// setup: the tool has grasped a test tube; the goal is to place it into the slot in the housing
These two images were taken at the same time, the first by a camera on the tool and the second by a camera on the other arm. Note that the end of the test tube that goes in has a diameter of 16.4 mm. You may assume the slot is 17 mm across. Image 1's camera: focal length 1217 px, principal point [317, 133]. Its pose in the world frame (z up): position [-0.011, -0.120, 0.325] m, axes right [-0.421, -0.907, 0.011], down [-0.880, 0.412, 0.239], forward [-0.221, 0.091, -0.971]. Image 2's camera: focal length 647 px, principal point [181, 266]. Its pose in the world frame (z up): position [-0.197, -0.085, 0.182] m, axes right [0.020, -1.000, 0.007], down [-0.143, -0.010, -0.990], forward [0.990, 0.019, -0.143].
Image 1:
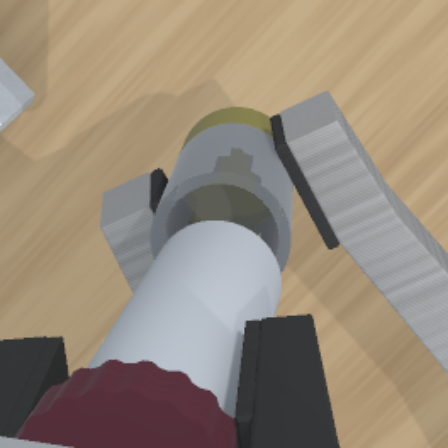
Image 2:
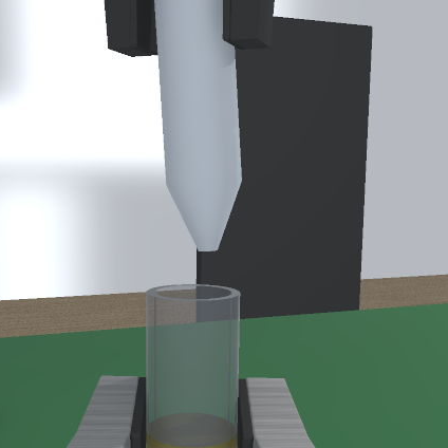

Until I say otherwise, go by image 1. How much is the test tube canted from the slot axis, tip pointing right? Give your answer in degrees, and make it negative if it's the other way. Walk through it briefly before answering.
Tip at [233, 245]
50 mm back along its center line: [161, 405]
If it were straight, that would be at [204, 409]
The difference has a component of 42.3 px left
At about 10.2 px/mm, that's 42.3 / 10.2 = 4.1 mm
Its tail end leans asin(4.1 / 50) = 5° that way, so its tip points right
So: 5
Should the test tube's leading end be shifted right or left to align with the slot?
left
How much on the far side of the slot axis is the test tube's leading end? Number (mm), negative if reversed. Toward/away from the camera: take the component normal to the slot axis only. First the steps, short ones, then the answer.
Image 1: tip at [233, 245], slot at [220, 239]
Image 2: tip at [208, 250], slot at [193, 291]
Let g be the gap along the axis, d the offset away from image 1's camera, and s the offset to the right in image 1
s ≈ 2.0 mm
In image 1 it looks 0.4 mm out along the axis: 0.32 g + 0.95 d - 0.02 s = 0.4
In image 2 it looks 9.0 mm out along the axis: 0.98 g - 0.14 d - 0.1 s = 9.0
Solving: g = 9.0 mm, d = -2.6 mm
So: -2.6
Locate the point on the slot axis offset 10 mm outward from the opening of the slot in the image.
[215, 263]
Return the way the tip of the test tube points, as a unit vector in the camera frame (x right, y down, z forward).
[0.07, -0.22, 0.97]
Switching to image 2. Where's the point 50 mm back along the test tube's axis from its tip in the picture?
[194, 15]
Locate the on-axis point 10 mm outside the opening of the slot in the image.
[193, 246]
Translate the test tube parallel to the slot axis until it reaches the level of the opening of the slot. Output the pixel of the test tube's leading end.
[207, 291]
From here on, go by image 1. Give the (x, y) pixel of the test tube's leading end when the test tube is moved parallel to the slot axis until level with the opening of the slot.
[237, 225]
